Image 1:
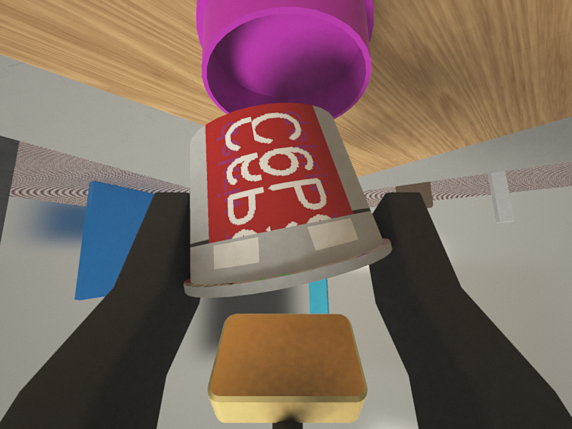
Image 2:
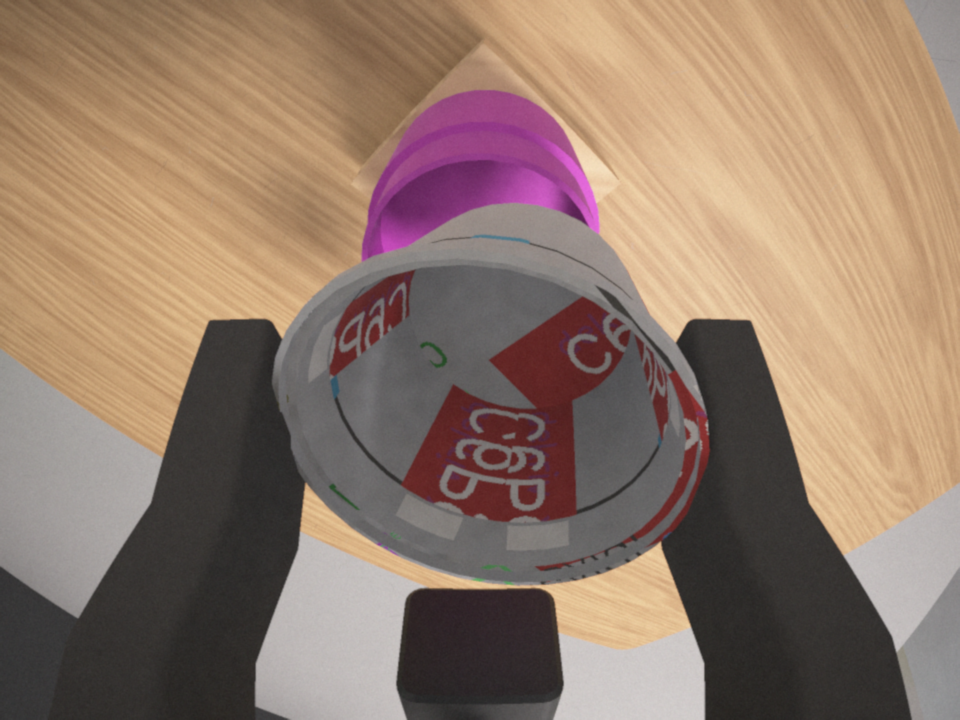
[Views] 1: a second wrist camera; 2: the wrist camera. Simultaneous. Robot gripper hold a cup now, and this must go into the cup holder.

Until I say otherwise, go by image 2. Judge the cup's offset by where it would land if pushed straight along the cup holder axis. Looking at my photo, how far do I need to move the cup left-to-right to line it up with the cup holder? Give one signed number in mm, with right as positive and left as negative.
-6.8 mm
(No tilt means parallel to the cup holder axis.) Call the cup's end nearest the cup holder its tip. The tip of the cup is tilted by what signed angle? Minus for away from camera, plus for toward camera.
-6°
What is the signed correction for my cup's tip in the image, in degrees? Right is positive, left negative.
-10°
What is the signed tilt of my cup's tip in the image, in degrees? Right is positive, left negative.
10°
